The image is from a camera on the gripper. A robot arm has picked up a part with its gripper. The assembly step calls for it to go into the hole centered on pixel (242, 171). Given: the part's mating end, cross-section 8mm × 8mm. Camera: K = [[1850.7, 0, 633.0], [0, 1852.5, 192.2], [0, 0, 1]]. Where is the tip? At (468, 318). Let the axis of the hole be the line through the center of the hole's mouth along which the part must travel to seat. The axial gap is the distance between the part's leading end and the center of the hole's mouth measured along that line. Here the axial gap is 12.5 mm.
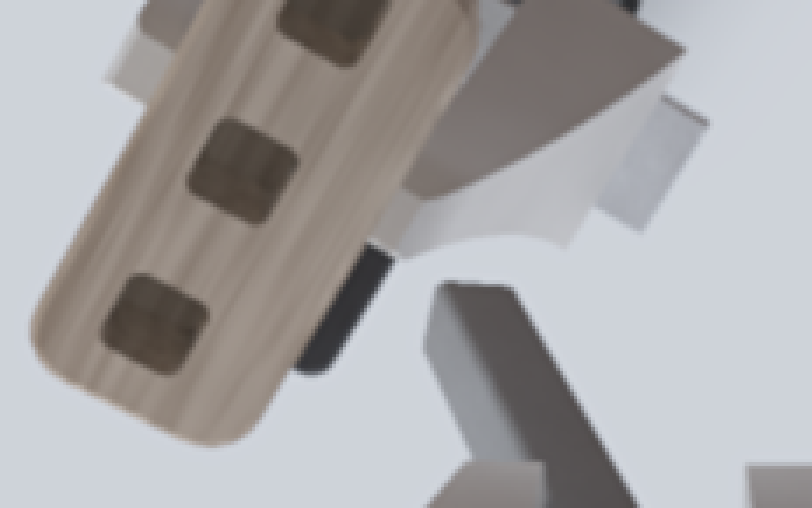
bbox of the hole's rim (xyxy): [179, 110, 305, 231]
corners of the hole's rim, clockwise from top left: (223, 110), (305, 155), (261, 231), (179, 187)
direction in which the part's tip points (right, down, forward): [-0.31, -0.40, 0.86]
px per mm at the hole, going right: 10.5
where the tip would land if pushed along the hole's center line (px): (468, 275)
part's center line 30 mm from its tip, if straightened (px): (467, 451)

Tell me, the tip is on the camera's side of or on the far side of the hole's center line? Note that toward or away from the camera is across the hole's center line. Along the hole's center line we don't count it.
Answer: far side

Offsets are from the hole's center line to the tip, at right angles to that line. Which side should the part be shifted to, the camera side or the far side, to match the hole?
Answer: The camera side, 6 mm.

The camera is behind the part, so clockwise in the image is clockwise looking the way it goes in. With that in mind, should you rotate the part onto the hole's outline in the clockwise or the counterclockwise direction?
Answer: Rotate it in the clockwise direction.

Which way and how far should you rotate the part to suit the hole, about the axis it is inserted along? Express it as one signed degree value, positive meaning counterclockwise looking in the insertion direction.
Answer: -19°

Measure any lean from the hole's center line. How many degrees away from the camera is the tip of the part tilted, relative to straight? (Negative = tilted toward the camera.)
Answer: -5°

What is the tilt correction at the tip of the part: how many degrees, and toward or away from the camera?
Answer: 5° away from the camera

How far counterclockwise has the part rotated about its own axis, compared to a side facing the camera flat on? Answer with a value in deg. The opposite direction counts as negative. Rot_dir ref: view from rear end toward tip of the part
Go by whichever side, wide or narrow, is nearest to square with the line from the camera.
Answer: -35

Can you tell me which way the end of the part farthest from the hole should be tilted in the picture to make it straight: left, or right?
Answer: Left
